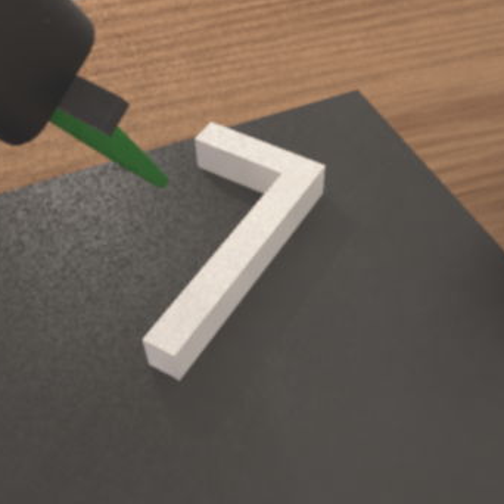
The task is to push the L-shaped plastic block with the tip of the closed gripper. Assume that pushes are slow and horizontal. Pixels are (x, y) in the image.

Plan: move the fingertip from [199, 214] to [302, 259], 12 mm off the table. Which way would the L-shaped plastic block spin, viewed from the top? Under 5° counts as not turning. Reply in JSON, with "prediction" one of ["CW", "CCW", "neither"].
{"prediction": "CCW"}
